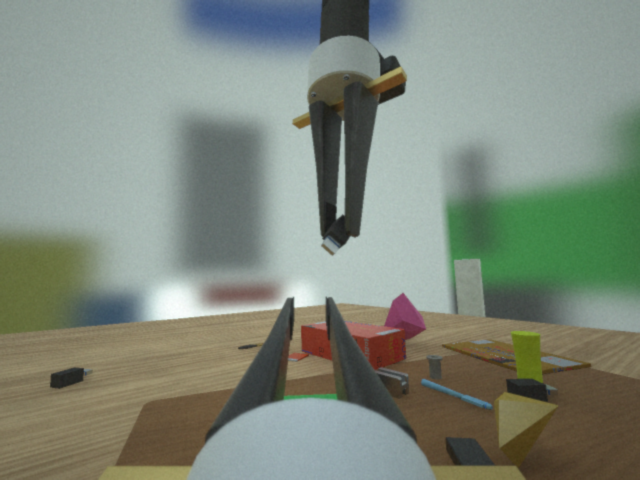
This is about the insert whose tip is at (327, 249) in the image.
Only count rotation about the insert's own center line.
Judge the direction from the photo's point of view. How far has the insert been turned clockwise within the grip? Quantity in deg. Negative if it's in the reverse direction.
-27
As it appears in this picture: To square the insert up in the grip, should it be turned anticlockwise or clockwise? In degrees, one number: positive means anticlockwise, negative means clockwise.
-27
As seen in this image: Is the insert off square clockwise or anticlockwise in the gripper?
Anticlockwise
